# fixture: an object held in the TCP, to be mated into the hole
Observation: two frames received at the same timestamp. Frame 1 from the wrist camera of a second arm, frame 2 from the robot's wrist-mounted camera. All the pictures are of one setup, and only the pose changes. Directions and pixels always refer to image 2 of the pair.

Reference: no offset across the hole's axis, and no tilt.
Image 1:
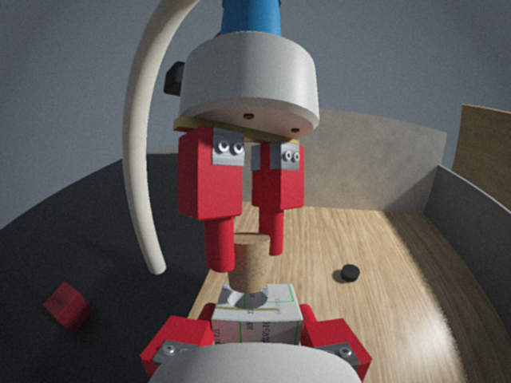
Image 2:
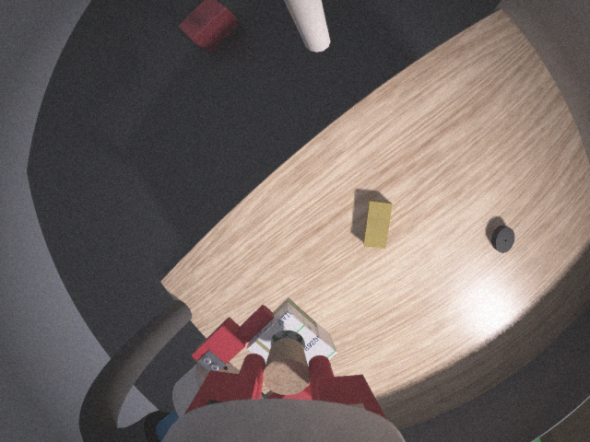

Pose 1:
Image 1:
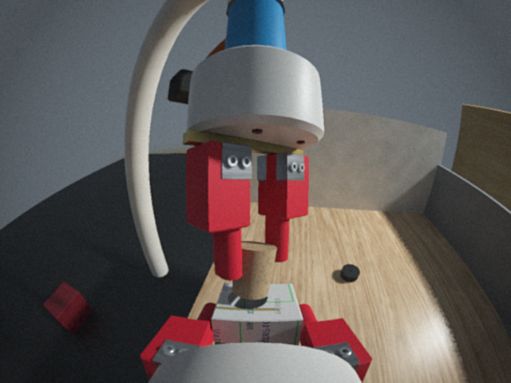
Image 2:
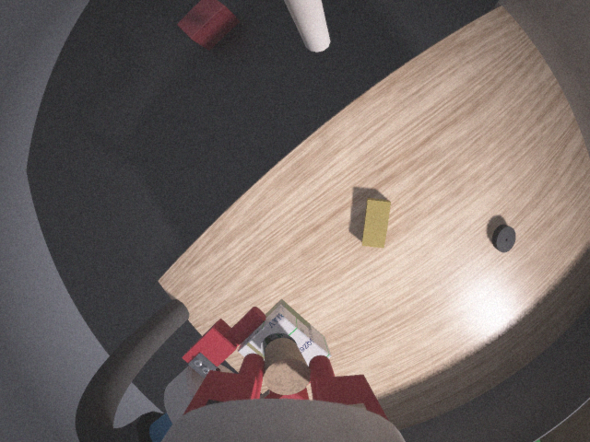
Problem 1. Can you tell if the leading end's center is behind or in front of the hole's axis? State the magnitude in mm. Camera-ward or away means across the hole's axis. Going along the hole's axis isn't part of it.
0 mm
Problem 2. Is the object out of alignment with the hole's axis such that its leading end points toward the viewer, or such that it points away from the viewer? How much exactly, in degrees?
away, 1°
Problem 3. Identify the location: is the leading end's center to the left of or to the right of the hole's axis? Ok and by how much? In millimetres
right, 2 mm
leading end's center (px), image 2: [281, 352]
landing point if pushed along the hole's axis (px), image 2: [282, 349]

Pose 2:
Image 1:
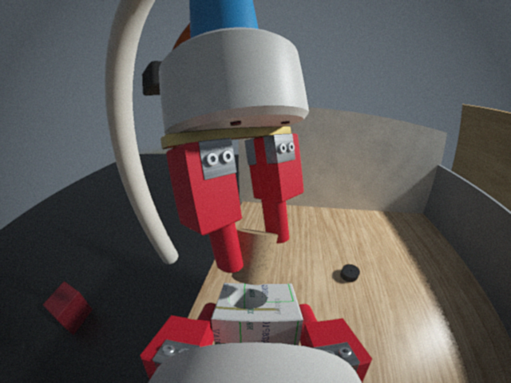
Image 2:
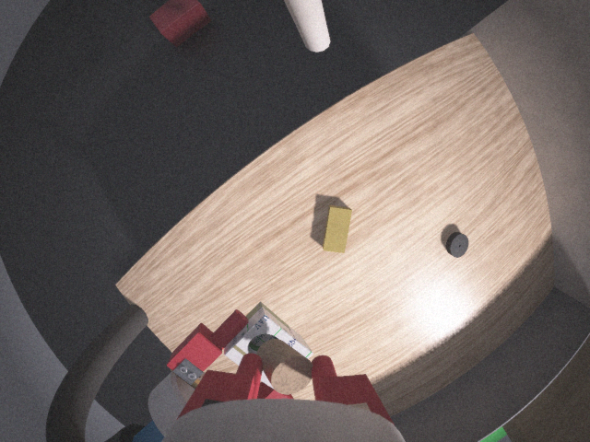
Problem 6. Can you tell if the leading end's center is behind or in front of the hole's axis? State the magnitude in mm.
in front, 2 mm
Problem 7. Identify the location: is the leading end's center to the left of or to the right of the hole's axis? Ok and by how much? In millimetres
right, 4 mm
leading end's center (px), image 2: [273, 353]
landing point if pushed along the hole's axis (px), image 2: [270, 346]

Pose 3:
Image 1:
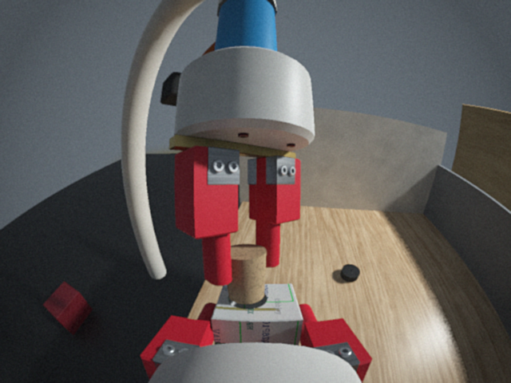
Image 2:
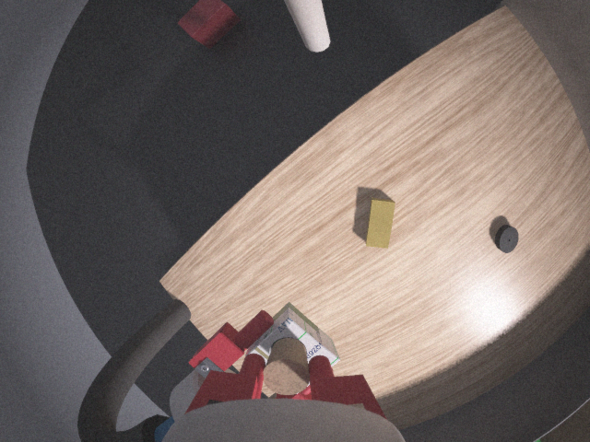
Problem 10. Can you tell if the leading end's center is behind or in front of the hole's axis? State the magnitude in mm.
in front, 2 mm
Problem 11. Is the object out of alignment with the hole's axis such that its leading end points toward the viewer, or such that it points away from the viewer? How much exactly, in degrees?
0°
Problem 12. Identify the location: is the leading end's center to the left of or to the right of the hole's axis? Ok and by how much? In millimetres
right, 1 mm
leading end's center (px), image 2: [289, 352]
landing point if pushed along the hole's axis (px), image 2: [289, 351]
